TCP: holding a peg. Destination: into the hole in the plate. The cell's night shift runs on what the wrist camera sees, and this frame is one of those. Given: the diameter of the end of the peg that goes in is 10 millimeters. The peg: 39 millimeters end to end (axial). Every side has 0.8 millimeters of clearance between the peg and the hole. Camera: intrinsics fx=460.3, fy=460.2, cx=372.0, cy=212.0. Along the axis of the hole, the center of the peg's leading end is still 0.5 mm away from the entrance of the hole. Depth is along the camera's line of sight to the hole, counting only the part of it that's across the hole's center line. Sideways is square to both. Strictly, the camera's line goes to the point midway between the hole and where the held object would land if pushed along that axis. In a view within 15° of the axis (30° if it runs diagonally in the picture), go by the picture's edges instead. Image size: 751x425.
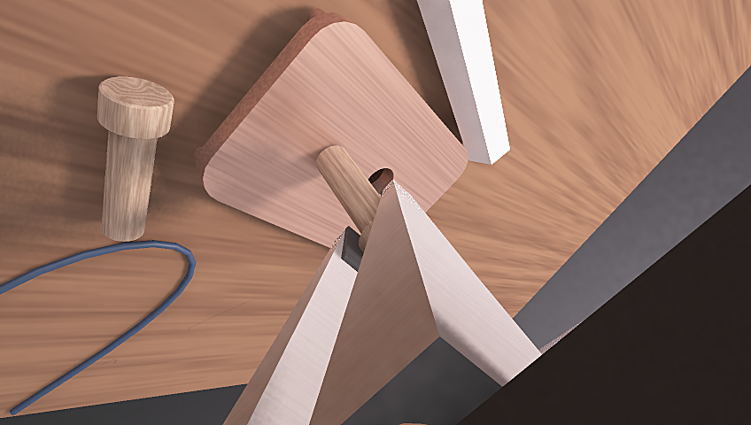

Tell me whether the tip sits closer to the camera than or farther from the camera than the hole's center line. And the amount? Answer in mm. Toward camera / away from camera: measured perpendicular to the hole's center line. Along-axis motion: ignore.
Closer, 24.4 mm
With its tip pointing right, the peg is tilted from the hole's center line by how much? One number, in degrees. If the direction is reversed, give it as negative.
4
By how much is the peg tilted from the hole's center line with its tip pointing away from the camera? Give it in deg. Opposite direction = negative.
0
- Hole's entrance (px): (379, 182)
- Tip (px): (331, 159)
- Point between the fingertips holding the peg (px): (372, 215)
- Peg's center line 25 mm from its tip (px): (371, 215)
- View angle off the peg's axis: 47°
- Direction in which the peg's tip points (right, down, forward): [-0.48, -0.66, 0.58]
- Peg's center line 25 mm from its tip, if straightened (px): (375, 211)
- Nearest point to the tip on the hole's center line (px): (380, 182)
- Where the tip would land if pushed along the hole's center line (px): (330, 158)
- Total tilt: 4°
